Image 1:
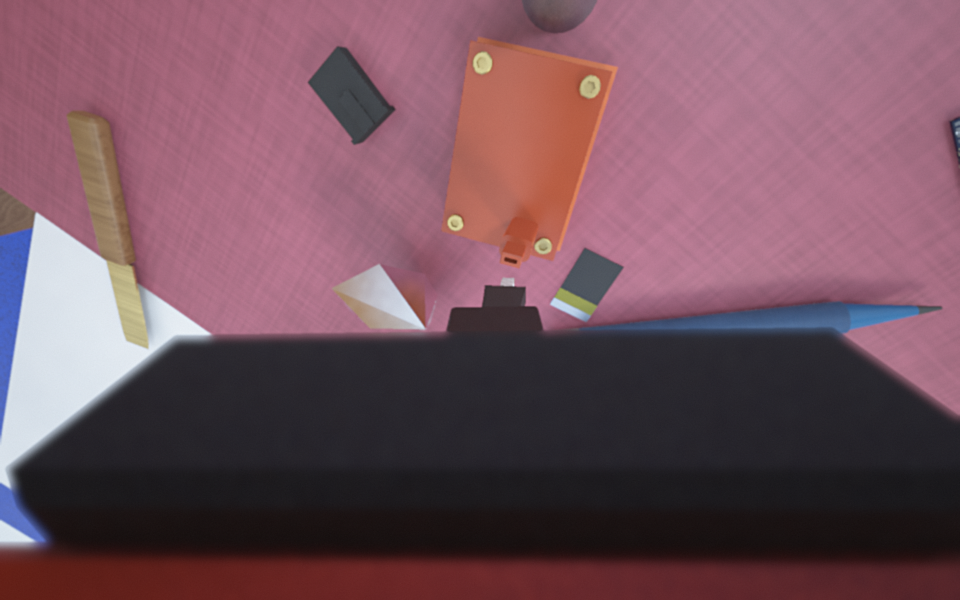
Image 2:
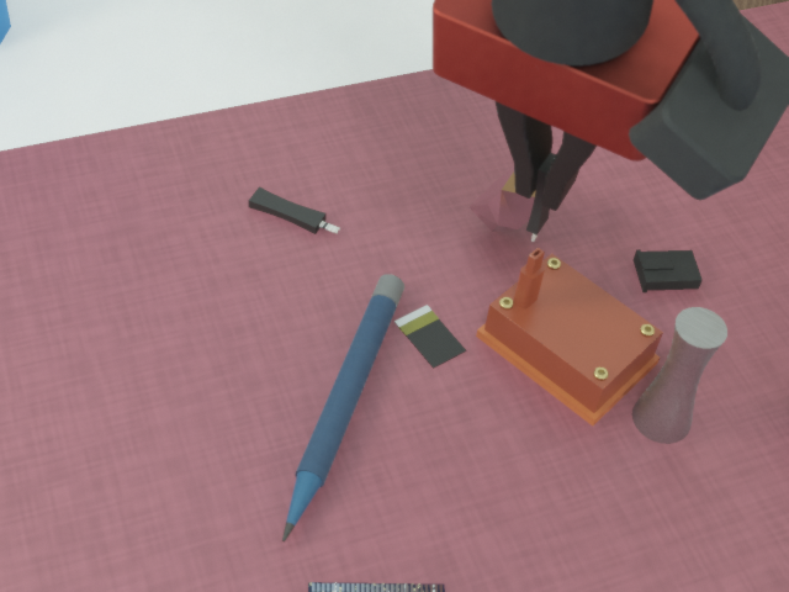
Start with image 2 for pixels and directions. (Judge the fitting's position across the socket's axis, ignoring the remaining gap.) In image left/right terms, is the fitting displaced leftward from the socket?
Yes

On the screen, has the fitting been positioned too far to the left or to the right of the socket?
It has been positioned too far to the left.

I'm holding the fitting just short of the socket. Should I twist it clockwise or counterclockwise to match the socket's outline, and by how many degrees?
Clockwise, 13 degrees.

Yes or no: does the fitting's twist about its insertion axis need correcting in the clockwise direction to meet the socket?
Yes

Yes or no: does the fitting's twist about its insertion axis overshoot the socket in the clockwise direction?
No

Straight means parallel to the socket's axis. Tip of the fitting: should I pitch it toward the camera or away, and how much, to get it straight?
Toward, 4°

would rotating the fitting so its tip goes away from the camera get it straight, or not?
no
